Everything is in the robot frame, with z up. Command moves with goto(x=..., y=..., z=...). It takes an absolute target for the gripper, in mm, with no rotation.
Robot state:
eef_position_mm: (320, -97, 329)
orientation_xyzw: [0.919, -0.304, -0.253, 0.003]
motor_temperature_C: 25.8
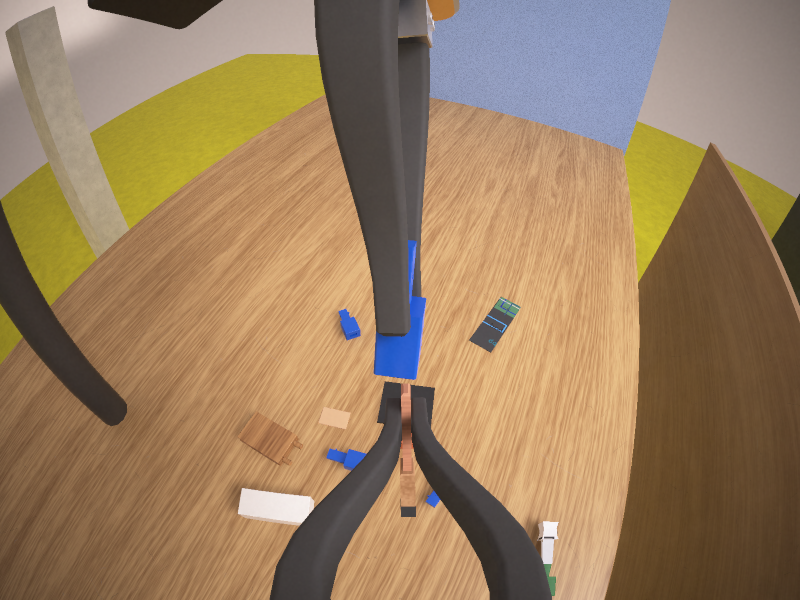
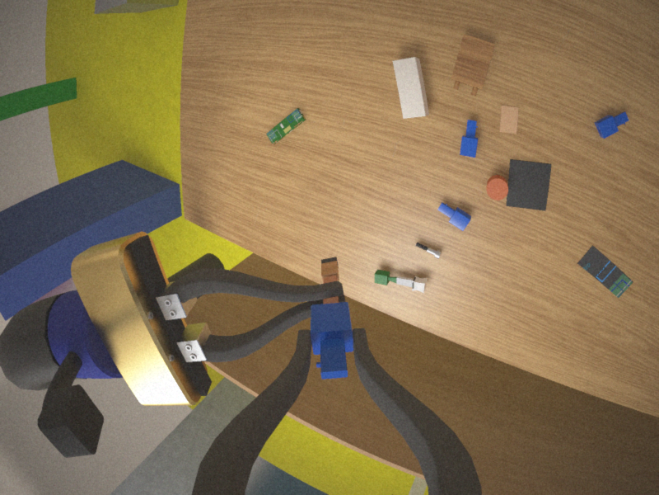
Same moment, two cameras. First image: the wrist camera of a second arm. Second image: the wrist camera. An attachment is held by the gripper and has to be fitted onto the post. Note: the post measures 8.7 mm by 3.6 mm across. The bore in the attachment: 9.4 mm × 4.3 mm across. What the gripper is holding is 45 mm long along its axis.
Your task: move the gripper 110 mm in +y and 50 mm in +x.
goto(x=370, y=13, z=329)
